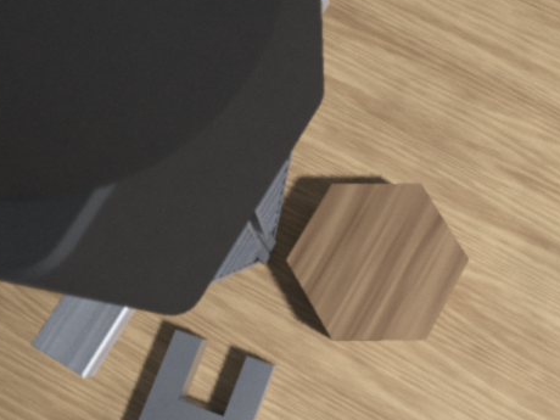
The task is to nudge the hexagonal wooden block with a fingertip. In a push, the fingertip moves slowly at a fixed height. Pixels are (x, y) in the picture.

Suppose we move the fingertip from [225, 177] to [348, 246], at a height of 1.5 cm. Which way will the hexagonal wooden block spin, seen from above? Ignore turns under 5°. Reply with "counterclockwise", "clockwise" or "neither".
neither
